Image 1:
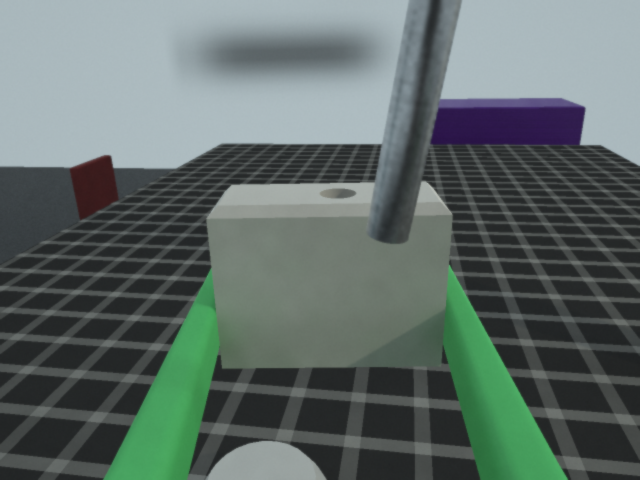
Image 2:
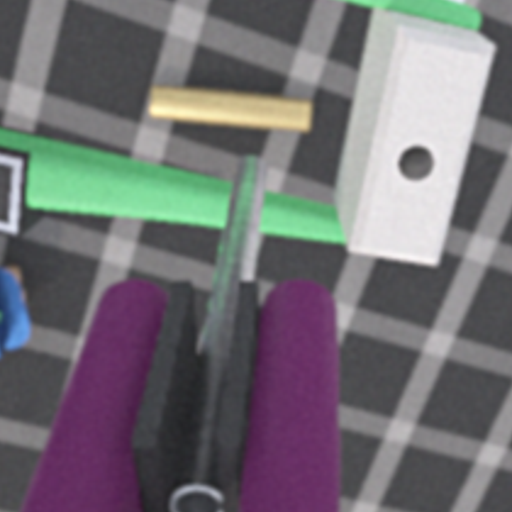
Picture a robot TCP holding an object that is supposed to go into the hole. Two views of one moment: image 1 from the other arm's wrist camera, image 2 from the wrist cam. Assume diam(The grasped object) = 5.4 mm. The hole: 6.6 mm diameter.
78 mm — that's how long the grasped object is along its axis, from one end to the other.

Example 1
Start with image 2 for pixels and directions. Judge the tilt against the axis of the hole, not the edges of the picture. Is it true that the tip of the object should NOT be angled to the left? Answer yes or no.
no
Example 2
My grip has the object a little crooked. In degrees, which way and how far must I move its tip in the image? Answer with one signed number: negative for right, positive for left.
7°
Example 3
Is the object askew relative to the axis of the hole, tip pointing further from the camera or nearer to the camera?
Nearer
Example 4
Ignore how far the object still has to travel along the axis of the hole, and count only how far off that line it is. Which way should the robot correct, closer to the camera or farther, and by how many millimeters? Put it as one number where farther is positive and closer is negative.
+8.7 mm
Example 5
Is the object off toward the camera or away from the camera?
toward the camera
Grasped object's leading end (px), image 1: (387, 234)
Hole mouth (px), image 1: (337, 193)
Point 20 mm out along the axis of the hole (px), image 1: (336, 75)
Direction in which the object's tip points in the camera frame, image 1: [-0.13, 0.90, 0.41]
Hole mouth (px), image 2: (416, 163)
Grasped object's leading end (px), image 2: (251, 170)
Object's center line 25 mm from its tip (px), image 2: (239, 243)
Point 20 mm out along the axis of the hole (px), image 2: (438, 200)
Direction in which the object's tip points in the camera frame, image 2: [-0.05, -0.55, 0.83]
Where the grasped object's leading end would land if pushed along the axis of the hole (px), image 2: (250, 165)
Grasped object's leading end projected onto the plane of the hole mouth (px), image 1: (386, 253)
